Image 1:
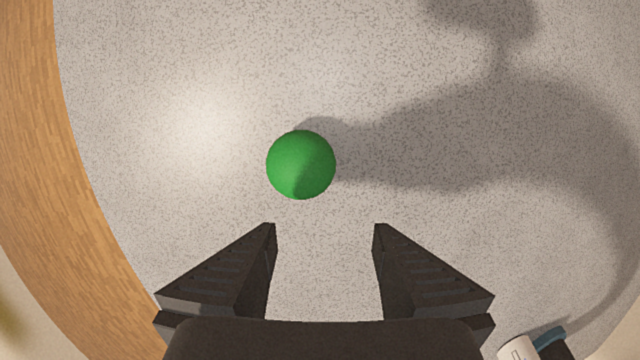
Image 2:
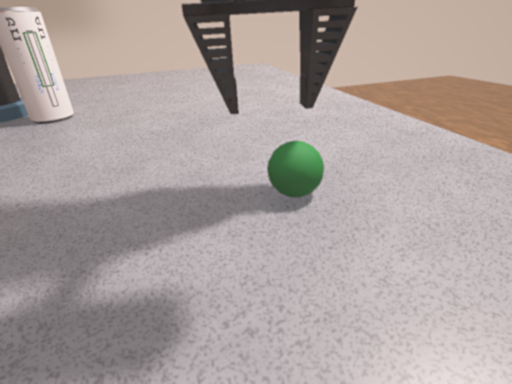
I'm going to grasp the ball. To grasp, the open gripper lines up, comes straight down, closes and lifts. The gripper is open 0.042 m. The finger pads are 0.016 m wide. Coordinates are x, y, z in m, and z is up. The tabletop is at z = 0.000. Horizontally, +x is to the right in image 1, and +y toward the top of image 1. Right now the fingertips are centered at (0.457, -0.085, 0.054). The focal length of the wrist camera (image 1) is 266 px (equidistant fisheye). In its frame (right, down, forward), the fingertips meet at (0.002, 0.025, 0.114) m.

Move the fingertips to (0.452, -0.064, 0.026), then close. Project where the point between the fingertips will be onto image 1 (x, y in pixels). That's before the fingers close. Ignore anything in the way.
(315, 168)

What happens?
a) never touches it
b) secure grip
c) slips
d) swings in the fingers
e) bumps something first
e
